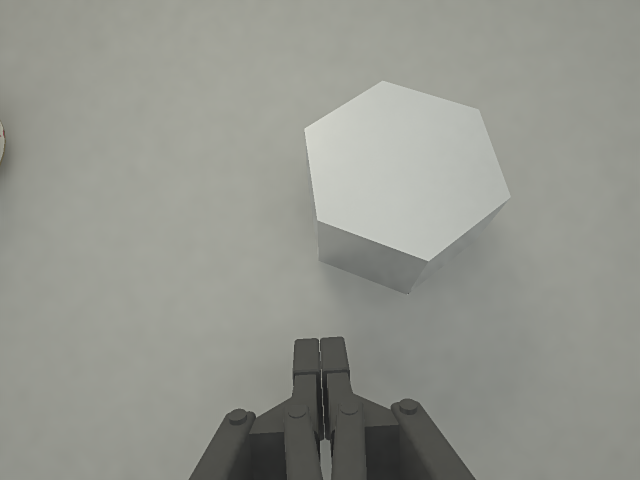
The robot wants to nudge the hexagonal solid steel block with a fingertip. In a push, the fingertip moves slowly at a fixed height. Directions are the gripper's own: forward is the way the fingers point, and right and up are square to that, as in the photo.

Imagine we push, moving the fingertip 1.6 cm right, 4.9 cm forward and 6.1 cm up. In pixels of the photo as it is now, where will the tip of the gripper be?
[346, 182]

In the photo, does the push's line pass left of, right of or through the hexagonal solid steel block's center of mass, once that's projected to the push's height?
Left of it

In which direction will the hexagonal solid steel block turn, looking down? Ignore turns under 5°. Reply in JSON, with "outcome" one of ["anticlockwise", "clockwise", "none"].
{"outcome": "clockwise"}

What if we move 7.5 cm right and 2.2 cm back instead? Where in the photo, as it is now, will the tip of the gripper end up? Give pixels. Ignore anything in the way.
[564, 394]

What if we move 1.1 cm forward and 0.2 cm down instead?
[320, 358]

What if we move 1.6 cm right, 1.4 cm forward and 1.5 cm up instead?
[359, 313]

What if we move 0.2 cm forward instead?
[320, 367]

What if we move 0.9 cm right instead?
[345, 368]
